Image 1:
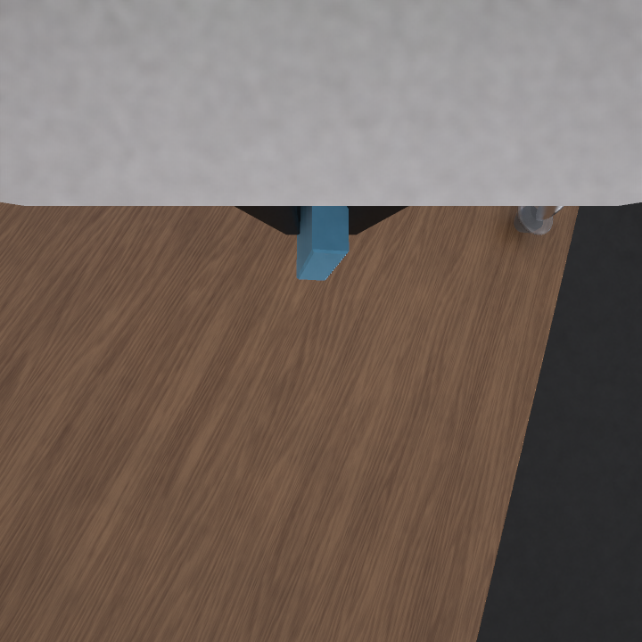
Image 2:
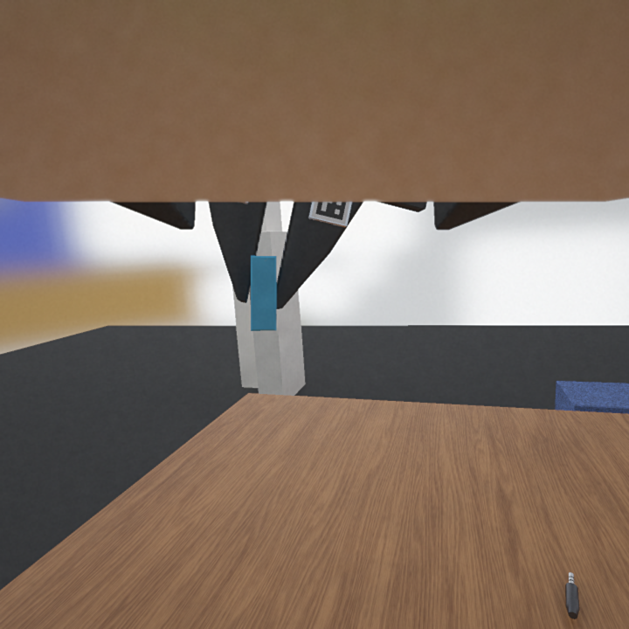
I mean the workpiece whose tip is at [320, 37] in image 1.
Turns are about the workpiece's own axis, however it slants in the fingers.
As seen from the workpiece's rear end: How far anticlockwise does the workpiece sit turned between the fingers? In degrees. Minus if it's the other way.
-11

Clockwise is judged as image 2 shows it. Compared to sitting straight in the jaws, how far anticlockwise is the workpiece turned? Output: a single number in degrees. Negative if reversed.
11

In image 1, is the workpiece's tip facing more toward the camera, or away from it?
away
